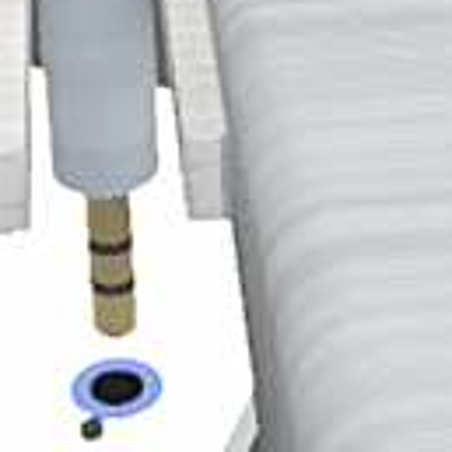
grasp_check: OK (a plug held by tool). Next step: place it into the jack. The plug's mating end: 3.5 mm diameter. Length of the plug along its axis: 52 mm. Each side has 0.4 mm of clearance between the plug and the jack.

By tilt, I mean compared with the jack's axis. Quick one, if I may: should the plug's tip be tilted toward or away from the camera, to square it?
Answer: Away
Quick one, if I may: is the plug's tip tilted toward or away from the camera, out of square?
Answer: Toward
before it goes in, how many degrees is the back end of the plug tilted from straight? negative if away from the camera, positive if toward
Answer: -4°
